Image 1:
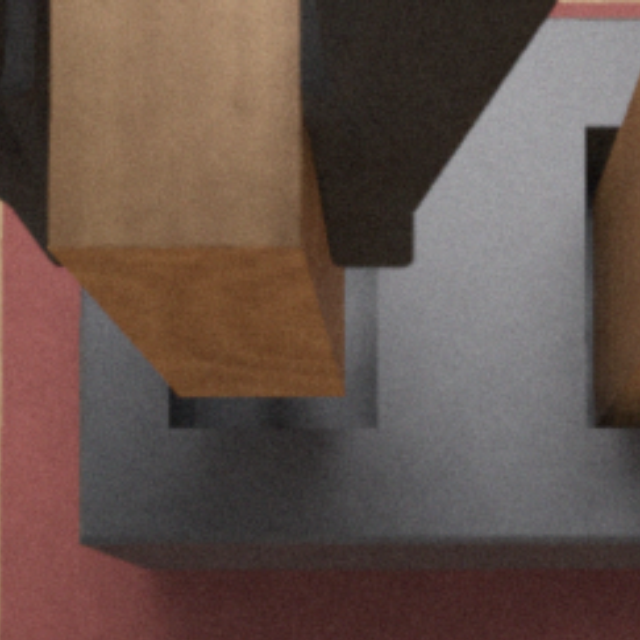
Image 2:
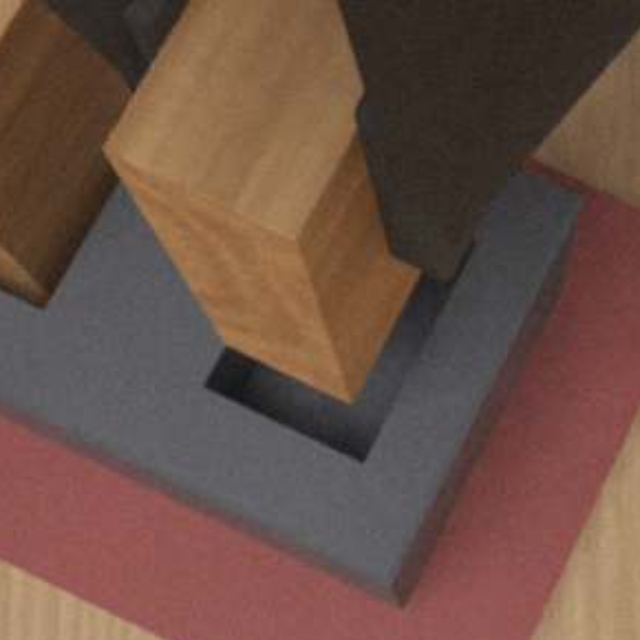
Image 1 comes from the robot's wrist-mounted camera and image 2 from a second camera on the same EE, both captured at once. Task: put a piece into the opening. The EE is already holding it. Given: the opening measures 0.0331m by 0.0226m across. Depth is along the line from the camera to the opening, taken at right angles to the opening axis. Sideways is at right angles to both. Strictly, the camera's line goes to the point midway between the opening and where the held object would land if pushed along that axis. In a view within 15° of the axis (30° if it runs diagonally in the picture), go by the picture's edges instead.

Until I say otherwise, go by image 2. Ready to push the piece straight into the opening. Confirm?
Yes. It's lined up and straight, so guide it straight in.

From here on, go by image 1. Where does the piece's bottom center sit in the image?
(262, 262)

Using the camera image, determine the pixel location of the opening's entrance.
(273, 276)

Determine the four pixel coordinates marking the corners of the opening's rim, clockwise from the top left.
(169, 123), (377, 124), (378, 428), (168, 428)

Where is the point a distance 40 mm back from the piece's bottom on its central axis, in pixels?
(193, 87)

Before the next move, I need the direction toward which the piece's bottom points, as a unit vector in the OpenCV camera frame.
[-0.01, 0.03, 1.00]

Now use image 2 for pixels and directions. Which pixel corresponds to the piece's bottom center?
(341, 277)

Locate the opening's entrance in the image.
(342, 312)

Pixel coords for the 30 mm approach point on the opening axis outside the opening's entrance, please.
(313, 208)

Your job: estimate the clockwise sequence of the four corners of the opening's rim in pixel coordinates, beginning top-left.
(323, 167), (478, 241), (363, 464), (202, 386)

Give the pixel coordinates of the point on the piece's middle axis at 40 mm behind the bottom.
(293, 95)

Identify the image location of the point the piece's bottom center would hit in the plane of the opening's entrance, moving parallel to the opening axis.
(348, 304)

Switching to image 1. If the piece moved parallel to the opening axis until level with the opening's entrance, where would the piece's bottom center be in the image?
(272, 288)
